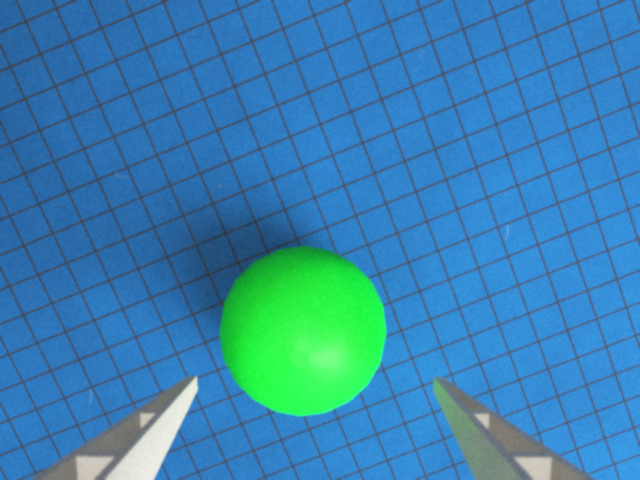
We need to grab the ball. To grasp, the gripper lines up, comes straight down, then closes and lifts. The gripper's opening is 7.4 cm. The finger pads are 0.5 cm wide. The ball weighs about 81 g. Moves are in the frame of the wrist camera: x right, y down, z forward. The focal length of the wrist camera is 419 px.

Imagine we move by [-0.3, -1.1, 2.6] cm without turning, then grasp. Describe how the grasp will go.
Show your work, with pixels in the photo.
Open fingertips: [208, 331] and [405, 331]
Their height above the table: 3.8 cm
Way in: clear.
The fingers overlap it by 2.5 cm from their tips.
Width at the pads: 6.2 cm
Once gripped, the pads press on it about 10° from head-on.
Weight: about 81 g
Center of mass: [303, 327], 0.1 cm horizontally from the middle of where it's gripped
The pads can hold that.
Answer: It's held firmly, and lifts cleanly.

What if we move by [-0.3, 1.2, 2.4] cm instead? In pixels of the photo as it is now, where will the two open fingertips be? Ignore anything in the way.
[207, 394] and [407, 394]

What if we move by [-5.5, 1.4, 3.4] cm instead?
[81, 389] and [269, 390]

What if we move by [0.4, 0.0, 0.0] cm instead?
[209, 383] and [445, 384]

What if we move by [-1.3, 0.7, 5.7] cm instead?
[205, 355] and [370, 356]

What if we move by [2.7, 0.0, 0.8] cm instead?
[286, 374] and [508, 375]

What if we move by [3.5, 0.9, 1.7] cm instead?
[311, 392] and [519, 393]

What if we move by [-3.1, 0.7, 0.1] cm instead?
[100, 404] and [335, 405]
